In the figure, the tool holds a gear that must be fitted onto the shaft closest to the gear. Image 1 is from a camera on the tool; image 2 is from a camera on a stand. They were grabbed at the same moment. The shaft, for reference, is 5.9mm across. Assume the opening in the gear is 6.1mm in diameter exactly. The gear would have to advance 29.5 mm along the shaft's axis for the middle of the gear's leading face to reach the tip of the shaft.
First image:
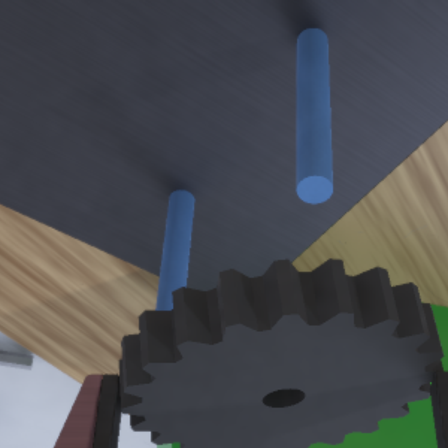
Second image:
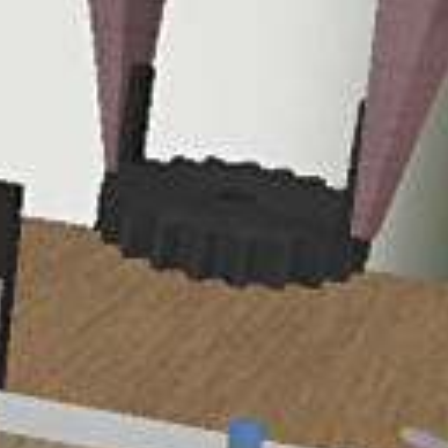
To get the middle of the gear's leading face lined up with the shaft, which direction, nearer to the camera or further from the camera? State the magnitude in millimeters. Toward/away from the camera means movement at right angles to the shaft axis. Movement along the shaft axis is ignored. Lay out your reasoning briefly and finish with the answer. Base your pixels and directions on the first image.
The first image: leading end at (276, 351), shaft at (314, 190)
The second image: leading end at (230, 240), shaft at (248, 420)
Let g be the gap along the axis, d the offset away from the first image's camera, and s the offset to the right in the first image
s ≈ -5.8 mm
In the first image it looks 22.2 mm out along the axis: 0.68 g + 0.74 d + 0.02 s = 22.2
In the second image it looks 28.9 mm out along the axis: 0.98 g - 0.18 d - 0.12 s = 28.9
Solving: g = 29.4 mm, d = 3.2 mm
Answer: nearer, 3.2 mm
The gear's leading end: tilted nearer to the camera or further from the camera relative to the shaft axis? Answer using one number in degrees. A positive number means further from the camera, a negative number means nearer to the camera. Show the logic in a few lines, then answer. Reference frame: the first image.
Leading end at (276, 351)
10 mm back along its center line: (286, 414)
If it were straight, that would be at (275, 410)
The difference has a component of 5.1 px further from the camera
At about 3.79 px/mm, that's 5.1 / 3.79 = 1.3 mm
Its back end leans asin(1.3 / 10) = 7° that way, so its leading end points nearer to the camera
Answer: -7
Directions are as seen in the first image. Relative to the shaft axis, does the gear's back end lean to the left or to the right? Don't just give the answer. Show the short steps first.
Leading end at (276, 351)
10 mm back along its center line: (286, 414)
If it were straight, that would be at (275, 410)
The difference has a component of 10.5 px to the right
At about 7.25 px/mm, that's 10.5 / 7.25 = 1.4 mm
Its back end leans asin(1.4 / 10) = 8° that way, so its leading end points to the left
Answer: right
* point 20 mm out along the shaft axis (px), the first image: (316, 285)
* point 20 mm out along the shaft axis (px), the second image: (263, 303)
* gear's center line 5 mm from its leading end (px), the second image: (235, 211)
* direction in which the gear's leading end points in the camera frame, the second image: [-0.10, 0.88, 0.47]
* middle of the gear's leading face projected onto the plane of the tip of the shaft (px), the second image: (208, 414)
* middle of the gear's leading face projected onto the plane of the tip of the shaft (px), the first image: (279, 205)
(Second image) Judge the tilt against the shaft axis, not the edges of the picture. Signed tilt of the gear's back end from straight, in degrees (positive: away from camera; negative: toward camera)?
-11°
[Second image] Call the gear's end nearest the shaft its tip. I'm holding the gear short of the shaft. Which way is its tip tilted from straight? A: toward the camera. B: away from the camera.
B
